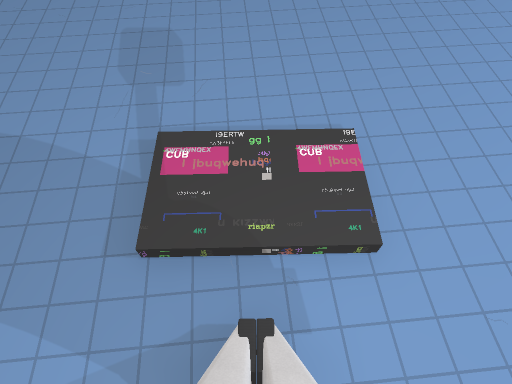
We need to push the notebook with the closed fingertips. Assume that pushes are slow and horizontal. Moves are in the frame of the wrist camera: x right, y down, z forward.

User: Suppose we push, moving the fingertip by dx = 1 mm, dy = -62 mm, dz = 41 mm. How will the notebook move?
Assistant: It slides along with almost no turn.
